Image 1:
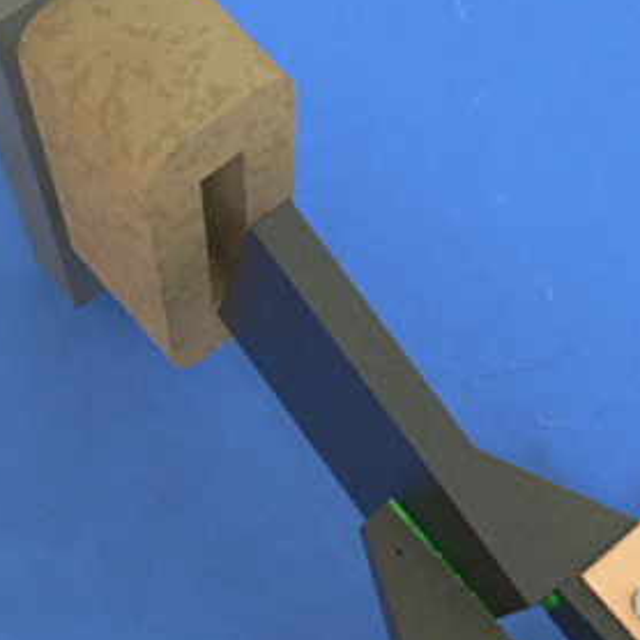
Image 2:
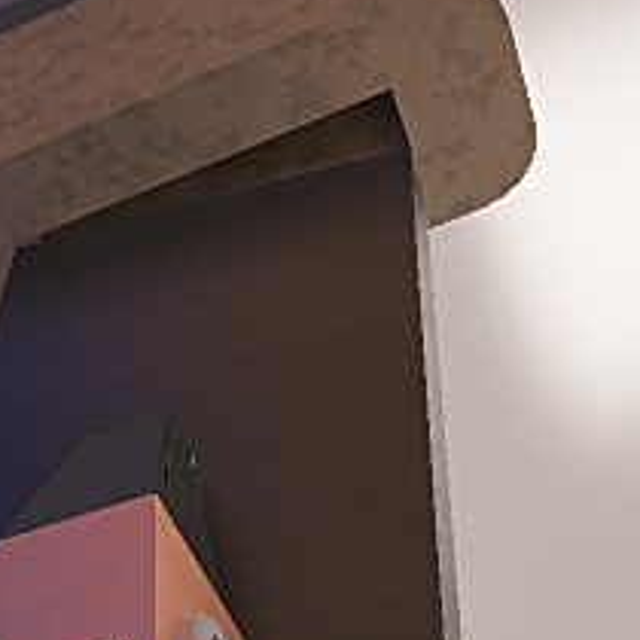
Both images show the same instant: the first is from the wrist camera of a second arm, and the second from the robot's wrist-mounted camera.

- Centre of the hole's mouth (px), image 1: (226, 233)
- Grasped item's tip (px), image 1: (249, 260)
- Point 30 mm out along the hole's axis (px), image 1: (358, 376)
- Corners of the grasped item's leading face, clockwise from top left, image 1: (249, 224), (289, 198), (250, 290), (215, 313)
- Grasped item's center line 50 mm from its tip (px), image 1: (451, 535)
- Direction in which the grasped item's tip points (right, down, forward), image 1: [-0.58, -0.80, 0.15]
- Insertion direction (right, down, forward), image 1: [-0.63, -0.71, 0.31]
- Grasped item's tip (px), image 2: (217, 227)
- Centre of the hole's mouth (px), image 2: (211, 200)
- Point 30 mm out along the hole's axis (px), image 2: (253, 379)
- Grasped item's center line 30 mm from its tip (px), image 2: (193, 423)
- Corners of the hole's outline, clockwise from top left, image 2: (10, 246), (391, 88), (413, 154), (45, 304)
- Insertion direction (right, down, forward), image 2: [-0.14, -0.66, 0.74]
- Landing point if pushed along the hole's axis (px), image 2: (210, 198)
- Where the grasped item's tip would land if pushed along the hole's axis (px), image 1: (225, 234)

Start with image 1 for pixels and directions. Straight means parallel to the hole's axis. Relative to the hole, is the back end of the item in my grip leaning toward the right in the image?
No

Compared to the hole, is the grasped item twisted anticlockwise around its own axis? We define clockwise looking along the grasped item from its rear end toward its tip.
No

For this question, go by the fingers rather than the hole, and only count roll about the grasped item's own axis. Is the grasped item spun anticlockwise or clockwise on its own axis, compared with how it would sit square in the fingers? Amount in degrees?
Clockwise, 3°

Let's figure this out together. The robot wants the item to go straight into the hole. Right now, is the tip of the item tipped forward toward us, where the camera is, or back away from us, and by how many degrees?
Forward toward us, 9 degrees.

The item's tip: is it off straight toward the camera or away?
Toward, by 9°.
